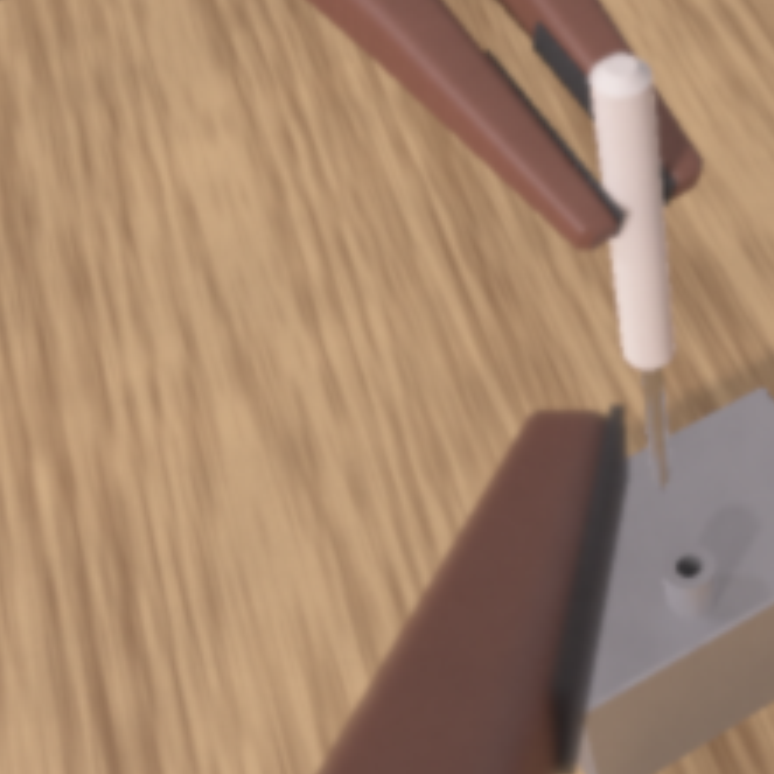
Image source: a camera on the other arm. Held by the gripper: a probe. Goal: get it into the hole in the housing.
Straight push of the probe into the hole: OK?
Not yet. Swing the probe's tail end 3 degrees farther from the camera, pivoting on its lower end. Move the probe 2.7 mm right and 1.3 mm farther from the camera. Then push it straight in.
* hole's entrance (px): [688, 566]
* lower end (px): [663, 491]
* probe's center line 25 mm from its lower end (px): [655, 408]
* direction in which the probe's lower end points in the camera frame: [-0.01, 0.65, 0.76]
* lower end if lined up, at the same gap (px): [677, 483]
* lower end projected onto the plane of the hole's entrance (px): [676, 574]
